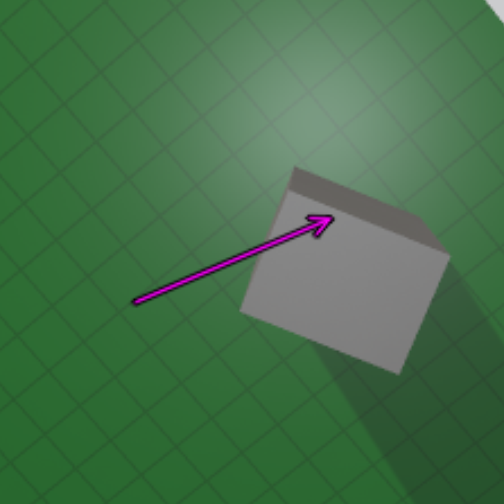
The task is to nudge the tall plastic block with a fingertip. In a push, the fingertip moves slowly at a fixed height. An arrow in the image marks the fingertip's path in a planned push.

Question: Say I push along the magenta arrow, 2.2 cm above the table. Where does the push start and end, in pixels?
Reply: From [135, 302] to [329, 219]

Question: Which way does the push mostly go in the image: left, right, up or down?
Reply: right

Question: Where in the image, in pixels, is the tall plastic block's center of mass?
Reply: [340, 258]

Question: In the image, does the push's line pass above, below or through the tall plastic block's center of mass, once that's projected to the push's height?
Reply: Above it

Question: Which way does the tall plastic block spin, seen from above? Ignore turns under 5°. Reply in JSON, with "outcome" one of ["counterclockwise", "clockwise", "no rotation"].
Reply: {"outcome": "clockwise"}
